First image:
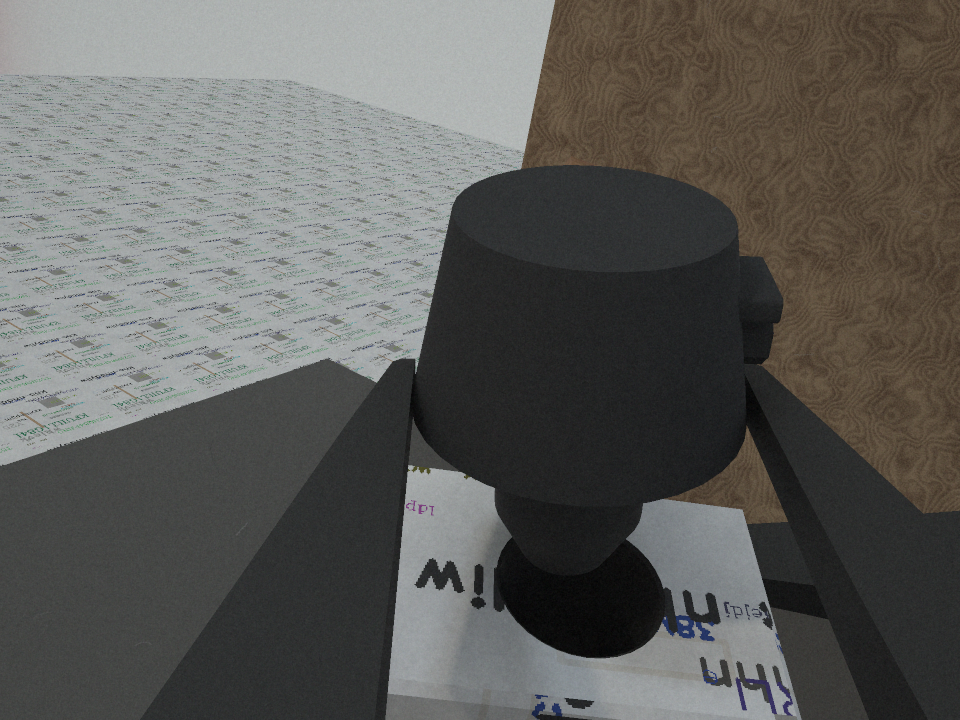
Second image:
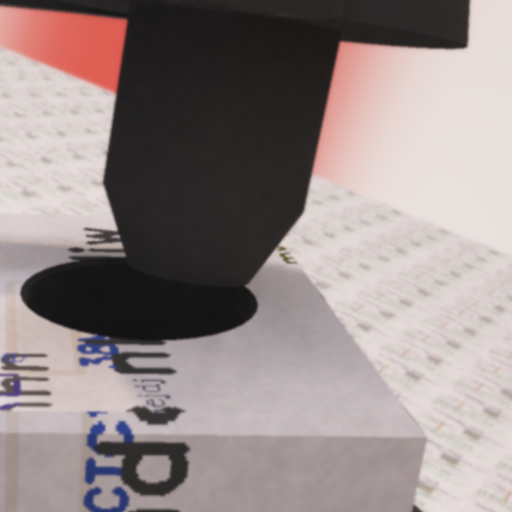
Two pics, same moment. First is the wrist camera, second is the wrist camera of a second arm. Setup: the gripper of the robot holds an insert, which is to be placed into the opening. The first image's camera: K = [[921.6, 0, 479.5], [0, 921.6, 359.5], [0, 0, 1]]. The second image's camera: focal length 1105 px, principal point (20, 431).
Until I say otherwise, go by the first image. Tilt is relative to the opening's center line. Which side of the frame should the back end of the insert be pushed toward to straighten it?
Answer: Right
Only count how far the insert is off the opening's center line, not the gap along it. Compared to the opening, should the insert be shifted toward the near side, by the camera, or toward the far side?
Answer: Toward the near side, 4.2 mm.
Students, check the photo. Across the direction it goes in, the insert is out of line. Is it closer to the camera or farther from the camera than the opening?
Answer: Farther
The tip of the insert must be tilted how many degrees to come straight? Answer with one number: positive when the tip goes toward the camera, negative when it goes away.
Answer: -4°
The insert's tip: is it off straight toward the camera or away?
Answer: Toward, by 4°.
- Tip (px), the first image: (564, 544)
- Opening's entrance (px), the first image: (581, 583)
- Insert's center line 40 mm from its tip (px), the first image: (587, 280)
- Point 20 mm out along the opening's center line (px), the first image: (618, 478)
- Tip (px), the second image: (188, 272)
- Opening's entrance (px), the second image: (138, 295)
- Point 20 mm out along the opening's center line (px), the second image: (153, 83)
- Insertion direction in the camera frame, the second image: [-0.02, 0.89, 0.46]
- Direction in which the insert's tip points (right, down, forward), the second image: [-0.13, 0.94, 0.32]
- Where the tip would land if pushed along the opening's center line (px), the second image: (187, 287)
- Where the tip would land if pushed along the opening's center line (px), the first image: (561, 551)
